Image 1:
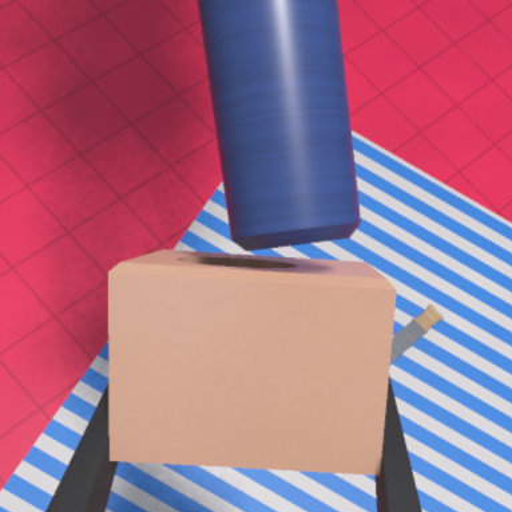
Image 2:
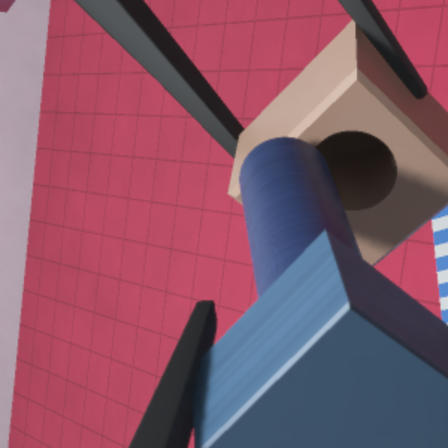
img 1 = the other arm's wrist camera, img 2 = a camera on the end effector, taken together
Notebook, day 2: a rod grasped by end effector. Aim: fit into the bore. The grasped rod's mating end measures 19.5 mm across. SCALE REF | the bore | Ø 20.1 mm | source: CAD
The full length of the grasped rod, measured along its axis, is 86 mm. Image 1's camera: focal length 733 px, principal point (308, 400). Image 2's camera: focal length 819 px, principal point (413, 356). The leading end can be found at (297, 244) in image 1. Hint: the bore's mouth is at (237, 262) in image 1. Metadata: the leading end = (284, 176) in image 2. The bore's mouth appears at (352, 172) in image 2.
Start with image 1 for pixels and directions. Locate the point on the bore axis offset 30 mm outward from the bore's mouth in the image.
(244, 65)
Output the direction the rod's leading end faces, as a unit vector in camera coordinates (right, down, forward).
[0.12, 0.97, 0.20]
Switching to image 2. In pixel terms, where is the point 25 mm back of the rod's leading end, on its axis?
(298, 229)
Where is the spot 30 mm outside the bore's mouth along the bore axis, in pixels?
(354, 248)
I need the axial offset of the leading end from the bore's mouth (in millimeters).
4
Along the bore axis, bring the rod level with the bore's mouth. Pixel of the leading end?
(284, 167)
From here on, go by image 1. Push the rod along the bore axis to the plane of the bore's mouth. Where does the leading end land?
(296, 271)
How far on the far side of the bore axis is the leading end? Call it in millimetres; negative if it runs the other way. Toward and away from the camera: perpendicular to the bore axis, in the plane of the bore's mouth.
-12
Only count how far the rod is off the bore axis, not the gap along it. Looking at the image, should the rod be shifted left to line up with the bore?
Yes
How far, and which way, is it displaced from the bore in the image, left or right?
9 mm right
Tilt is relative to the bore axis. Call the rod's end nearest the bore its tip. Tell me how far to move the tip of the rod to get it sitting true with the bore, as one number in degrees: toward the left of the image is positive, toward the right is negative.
10°
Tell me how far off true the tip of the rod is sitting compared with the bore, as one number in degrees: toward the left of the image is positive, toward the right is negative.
-10°
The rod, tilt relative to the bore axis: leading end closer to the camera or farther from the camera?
closer
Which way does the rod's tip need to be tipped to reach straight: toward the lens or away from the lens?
Away from the lens, by 3°.
